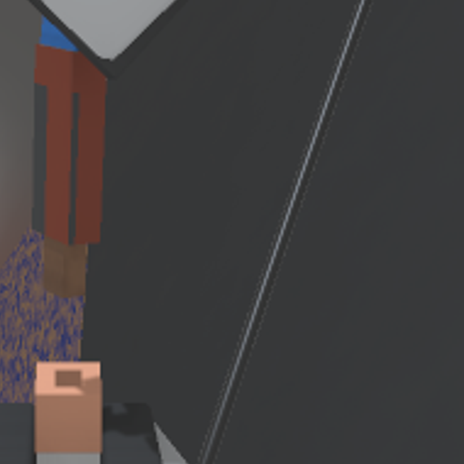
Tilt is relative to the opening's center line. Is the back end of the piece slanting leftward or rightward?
It slants rightward.
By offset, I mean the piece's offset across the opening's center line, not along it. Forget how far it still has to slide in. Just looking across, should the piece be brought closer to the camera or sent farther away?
farther away
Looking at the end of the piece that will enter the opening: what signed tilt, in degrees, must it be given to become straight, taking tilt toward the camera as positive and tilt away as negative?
-5°
